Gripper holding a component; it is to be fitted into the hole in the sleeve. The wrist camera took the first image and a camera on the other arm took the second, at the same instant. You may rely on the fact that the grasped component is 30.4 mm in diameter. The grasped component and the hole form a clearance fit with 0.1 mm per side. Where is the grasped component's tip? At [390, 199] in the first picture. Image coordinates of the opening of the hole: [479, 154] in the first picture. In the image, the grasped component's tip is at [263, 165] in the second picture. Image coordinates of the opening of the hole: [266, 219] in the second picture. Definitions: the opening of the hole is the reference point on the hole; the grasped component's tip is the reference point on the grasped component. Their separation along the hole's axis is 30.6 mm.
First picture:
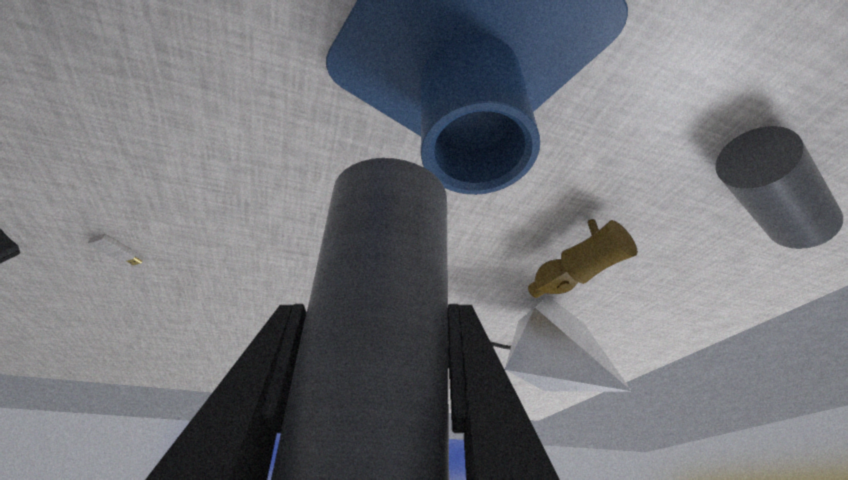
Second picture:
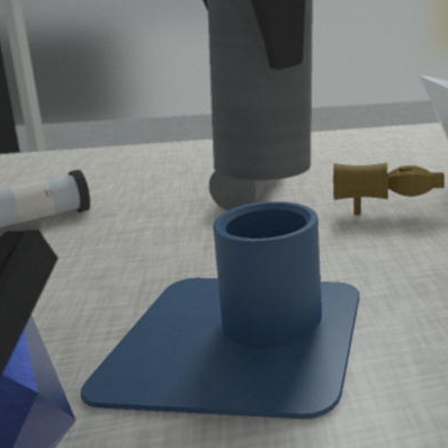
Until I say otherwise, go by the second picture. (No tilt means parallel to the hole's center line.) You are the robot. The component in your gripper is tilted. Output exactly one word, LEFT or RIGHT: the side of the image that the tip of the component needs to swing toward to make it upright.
RIGHT
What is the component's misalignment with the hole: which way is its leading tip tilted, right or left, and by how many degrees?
Left, 2.9 degrees
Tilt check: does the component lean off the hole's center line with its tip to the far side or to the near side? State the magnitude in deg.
0.6 deg to the far side
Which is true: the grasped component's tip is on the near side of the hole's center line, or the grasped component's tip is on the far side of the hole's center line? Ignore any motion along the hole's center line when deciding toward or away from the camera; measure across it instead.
near side
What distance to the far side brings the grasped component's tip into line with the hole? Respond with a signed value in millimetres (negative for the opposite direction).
29.7
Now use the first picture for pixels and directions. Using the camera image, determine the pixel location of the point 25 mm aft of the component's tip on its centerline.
[382, 281]
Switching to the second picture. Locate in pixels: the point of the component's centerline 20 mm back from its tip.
[262, 103]
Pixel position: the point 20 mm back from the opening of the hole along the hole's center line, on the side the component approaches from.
[262, 169]
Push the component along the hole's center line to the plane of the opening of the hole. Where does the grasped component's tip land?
[268, 253]
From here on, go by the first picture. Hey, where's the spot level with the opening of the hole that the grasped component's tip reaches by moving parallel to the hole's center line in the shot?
[395, 128]
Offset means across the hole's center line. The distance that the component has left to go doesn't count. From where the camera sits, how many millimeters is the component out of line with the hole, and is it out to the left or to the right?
27.1 mm, to the left
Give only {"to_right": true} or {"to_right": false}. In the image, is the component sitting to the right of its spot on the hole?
{"to_right": false}
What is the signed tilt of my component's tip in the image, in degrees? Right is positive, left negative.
1.8°
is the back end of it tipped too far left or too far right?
left
